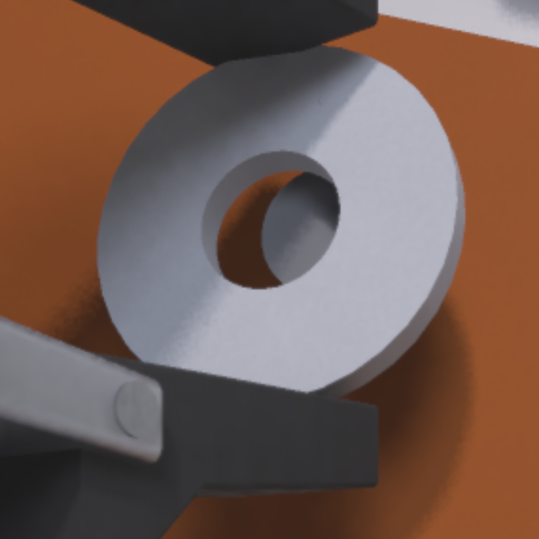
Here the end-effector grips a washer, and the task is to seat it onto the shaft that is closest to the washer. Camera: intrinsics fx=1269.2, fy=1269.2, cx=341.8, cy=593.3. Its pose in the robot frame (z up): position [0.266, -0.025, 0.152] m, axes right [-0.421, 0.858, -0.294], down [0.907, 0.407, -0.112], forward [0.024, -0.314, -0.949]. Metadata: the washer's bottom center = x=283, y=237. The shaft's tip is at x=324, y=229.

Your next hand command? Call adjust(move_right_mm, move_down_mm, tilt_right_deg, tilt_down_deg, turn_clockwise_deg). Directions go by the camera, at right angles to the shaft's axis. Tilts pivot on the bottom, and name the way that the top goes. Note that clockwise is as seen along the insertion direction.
adjust(4.0, -1.4, 0, 4, 0)
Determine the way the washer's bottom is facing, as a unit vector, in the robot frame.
[0.06, 0.03, -1.00]
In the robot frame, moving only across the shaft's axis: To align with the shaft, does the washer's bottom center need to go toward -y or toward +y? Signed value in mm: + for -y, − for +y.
-3
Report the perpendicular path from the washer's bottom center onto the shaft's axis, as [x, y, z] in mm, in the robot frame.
[-3.1, 2.9, 0.0]
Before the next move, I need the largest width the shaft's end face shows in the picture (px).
137
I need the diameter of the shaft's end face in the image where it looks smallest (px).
120
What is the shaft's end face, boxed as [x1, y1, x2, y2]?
[261, 165, 389, 294]
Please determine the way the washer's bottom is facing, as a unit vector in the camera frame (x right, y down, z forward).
[0.29, 0.18, 0.94]
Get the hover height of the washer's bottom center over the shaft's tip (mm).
3
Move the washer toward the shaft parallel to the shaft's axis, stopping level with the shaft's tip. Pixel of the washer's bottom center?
x=291, y=246
